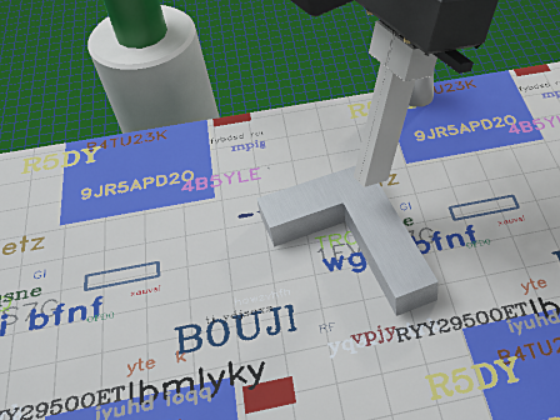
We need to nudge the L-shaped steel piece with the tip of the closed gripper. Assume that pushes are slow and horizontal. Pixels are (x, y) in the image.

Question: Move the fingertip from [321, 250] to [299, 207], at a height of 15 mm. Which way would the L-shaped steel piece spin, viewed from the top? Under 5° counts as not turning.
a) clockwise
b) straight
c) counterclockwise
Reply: a

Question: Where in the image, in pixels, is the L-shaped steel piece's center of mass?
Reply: [355, 226]

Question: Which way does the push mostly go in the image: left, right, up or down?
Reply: up
